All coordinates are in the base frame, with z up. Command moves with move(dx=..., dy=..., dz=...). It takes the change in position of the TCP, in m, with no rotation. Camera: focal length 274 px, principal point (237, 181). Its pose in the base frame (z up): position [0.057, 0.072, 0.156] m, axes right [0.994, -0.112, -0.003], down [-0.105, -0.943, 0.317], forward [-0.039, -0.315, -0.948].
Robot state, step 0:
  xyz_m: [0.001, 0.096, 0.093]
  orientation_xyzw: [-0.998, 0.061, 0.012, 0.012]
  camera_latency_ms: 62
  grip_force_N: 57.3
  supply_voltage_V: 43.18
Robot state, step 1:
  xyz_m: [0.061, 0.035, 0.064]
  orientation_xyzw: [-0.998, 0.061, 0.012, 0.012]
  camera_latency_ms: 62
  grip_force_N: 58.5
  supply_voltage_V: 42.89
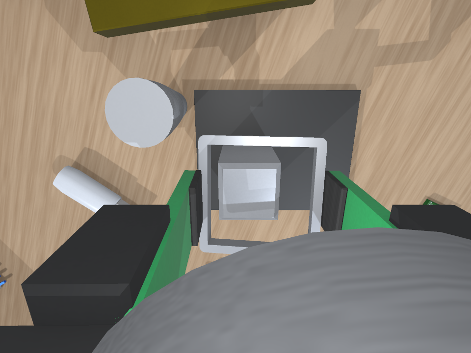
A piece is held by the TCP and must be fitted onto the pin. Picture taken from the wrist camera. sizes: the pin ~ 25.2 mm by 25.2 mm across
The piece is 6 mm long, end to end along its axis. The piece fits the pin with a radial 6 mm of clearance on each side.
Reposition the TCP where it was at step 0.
move(dx=-0.060, dy=0.061, dz=0.029)

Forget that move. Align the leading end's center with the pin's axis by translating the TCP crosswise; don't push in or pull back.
move(dx=-0.004, dy=-0.003, dz=0.000)
